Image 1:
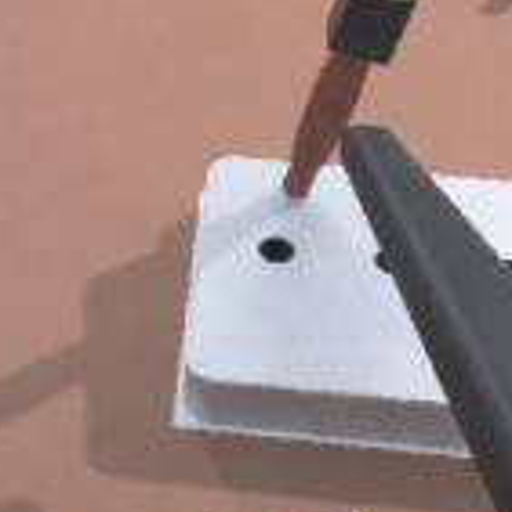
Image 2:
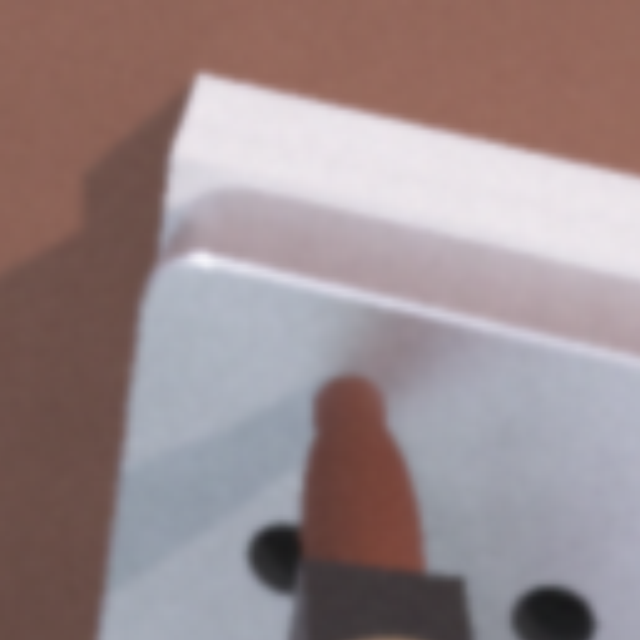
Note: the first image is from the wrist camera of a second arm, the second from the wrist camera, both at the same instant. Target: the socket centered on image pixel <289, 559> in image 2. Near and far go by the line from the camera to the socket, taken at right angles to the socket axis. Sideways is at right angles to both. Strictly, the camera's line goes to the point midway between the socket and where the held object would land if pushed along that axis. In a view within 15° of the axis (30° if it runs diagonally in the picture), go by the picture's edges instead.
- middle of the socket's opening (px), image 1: (276, 250)
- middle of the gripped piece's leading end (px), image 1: (294, 190)
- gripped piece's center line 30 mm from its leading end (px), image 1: (357, 44)
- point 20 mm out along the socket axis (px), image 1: (288, 158)
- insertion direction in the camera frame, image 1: [-0.02, 0.73, 0.68]
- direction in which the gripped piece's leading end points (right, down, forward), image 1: [-0.25, 0.76, 0.60]
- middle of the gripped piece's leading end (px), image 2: (348, 406)
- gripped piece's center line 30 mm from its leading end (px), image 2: (372, 628)
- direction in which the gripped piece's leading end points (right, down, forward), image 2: [-0.11, -0.51, 0.85]
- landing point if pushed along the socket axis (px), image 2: (350, 401)
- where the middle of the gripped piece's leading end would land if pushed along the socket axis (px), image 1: (293, 193)
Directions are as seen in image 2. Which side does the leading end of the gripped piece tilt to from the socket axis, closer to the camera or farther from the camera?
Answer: farther
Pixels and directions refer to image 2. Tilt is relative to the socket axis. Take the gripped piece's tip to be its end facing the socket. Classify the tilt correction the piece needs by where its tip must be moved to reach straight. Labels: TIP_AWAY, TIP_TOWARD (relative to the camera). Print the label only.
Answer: TIP_TOWARD
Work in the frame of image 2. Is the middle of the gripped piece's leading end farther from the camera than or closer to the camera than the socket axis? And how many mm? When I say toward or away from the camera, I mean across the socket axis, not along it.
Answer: closer, 13.5 mm
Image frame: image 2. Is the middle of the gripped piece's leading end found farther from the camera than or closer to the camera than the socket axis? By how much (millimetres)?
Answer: closer, 13.5 mm
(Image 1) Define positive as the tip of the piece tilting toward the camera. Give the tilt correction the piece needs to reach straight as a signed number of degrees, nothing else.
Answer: -7
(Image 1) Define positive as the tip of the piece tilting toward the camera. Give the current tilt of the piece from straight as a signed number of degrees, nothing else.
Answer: 7
